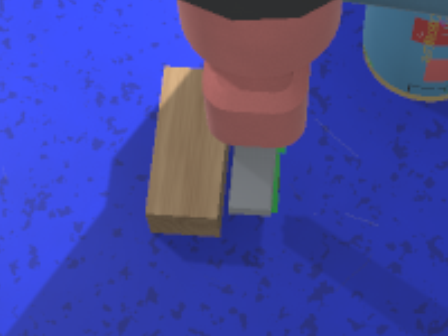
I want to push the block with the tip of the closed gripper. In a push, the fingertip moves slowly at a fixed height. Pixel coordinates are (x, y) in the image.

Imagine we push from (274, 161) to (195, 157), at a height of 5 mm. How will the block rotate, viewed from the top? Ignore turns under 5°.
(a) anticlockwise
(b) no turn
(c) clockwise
b
